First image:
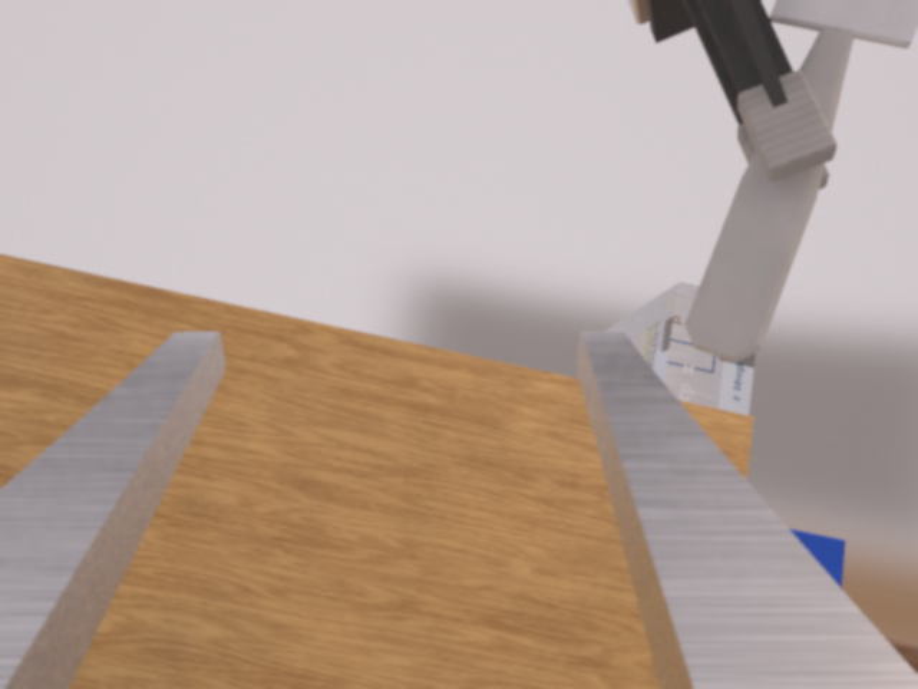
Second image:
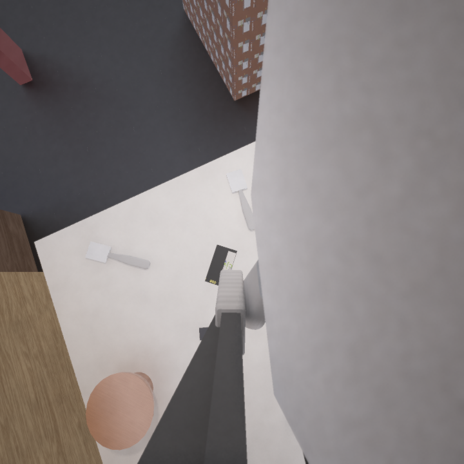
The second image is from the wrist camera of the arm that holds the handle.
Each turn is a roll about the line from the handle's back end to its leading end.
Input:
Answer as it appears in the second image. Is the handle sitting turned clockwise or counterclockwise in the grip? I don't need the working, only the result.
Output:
counterclockwise
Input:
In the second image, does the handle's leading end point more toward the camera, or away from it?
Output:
away
